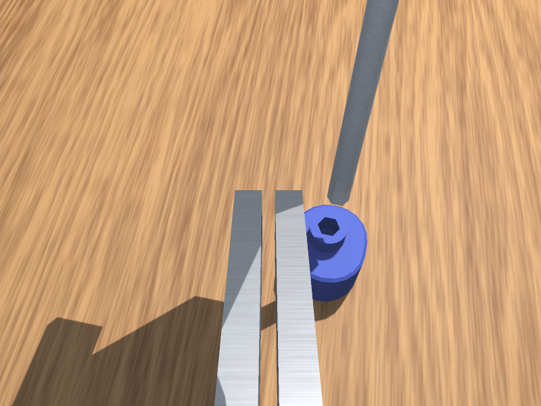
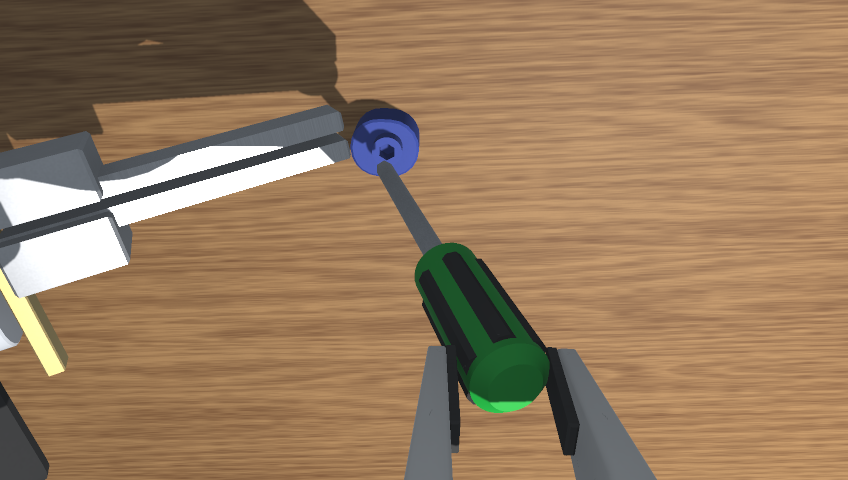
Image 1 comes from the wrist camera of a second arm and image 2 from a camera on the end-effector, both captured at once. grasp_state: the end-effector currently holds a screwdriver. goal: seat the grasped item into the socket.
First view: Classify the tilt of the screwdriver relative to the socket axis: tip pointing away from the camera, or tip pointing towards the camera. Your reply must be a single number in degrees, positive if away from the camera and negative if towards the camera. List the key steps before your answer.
If it were straight, the screwdriver would be seen about 32° from end-on
It's seen about 47° from end-on
Its tail end leans 47 - 32 = 15° away from the camera, so its tip points towards the camera
Final answer: -15

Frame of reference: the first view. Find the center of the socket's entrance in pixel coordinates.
(328, 226)

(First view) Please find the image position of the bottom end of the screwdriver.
(337, 199)

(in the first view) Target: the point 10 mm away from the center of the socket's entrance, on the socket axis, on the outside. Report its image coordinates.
(332, 211)

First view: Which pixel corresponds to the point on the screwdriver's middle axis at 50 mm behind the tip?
(373, 41)

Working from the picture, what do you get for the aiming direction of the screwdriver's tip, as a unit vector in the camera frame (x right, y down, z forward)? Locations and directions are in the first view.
[-0.07, 0.71, 0.70]

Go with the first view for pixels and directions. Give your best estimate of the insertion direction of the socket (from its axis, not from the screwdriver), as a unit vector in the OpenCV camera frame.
[0.00, 0.50, 0.86]

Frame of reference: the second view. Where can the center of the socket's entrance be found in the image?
(386, 151)

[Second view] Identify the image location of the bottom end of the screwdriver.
(383, 167)

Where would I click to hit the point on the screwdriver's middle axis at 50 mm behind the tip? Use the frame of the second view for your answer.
(415, 220)

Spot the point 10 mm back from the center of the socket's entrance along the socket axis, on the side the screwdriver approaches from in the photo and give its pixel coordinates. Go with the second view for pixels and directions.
(385, 159)

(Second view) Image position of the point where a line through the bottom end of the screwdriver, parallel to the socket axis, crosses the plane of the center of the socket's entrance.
(386, 153)

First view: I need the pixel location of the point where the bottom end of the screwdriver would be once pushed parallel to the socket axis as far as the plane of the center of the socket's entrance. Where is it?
(330, 226)

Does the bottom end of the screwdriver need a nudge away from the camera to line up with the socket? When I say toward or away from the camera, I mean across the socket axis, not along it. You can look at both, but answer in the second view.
No
